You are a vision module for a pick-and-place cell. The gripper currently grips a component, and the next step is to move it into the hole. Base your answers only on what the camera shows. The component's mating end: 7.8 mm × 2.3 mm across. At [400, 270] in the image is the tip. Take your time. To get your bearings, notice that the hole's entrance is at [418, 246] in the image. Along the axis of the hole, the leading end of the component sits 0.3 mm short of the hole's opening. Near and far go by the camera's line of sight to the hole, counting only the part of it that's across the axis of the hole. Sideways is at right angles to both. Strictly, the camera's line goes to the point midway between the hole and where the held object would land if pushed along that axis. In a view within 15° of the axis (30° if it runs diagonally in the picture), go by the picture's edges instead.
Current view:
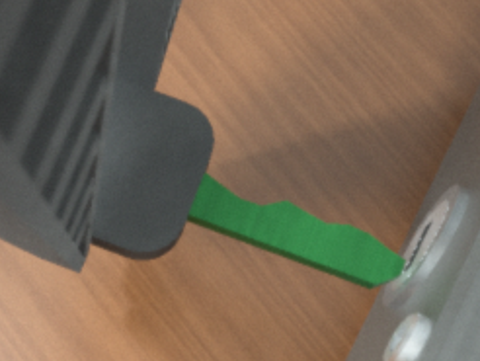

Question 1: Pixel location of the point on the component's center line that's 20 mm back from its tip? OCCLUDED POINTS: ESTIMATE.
[272, 222]
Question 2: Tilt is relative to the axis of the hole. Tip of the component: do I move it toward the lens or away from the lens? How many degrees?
Toward the lens, 4.9°
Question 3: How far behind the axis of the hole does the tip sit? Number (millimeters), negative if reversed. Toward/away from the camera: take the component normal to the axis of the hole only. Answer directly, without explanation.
1
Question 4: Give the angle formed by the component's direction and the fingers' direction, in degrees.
90.0
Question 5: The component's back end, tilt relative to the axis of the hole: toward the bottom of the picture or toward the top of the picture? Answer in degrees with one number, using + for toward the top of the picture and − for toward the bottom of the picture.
-5.1
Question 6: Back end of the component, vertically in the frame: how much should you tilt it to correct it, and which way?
5.1°, up
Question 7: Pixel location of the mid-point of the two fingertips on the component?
[97, 175]
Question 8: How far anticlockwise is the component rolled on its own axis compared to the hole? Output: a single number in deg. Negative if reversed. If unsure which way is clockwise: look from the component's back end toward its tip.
-0.3
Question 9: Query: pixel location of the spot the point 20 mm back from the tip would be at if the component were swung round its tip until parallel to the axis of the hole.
[277, 210]
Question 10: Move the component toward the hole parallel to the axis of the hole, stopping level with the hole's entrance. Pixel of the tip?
[402, 271]
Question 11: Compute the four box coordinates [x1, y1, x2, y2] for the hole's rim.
[402, 218, 434, 274]
